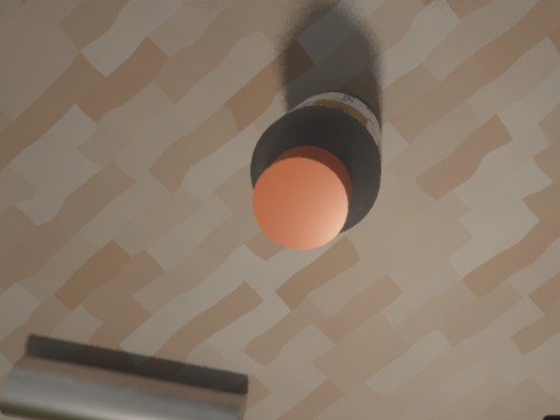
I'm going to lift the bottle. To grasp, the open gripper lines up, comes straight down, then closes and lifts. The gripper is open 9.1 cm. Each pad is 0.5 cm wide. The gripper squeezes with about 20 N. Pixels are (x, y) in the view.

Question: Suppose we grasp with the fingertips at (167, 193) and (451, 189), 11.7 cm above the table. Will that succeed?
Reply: Yes
